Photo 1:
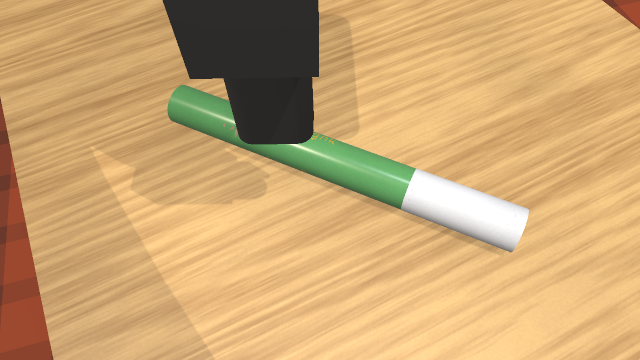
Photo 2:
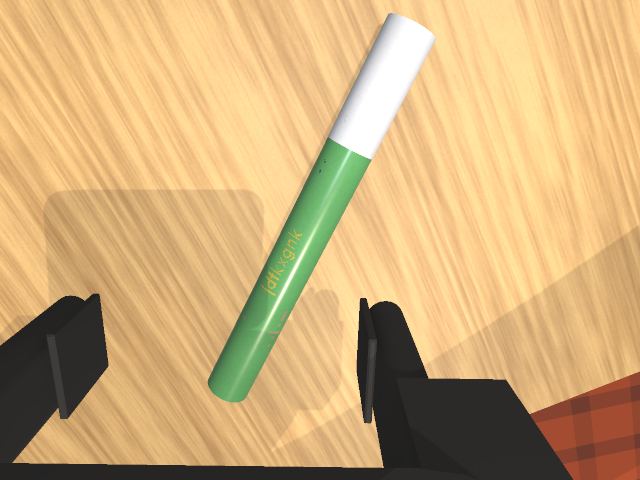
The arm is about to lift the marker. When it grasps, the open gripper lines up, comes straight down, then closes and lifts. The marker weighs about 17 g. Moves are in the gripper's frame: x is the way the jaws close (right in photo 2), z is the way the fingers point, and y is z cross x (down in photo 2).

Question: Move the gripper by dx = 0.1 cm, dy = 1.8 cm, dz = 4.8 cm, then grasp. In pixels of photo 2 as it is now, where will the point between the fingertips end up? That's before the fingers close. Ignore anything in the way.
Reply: [258, 313]

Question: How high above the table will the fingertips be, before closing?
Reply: 0.3 cm

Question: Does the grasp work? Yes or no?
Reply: Yes

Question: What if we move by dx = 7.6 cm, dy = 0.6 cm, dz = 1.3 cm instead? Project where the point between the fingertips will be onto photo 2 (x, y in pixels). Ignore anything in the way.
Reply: [499, 334]

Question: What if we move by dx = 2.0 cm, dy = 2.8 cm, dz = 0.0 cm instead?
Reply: [307, 422]

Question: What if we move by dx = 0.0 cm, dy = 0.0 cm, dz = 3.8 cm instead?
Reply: [251, 277]

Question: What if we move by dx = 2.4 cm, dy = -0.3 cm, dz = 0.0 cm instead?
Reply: [323, 324]

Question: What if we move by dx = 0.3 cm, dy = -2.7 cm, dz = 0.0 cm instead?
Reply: [238, 234]
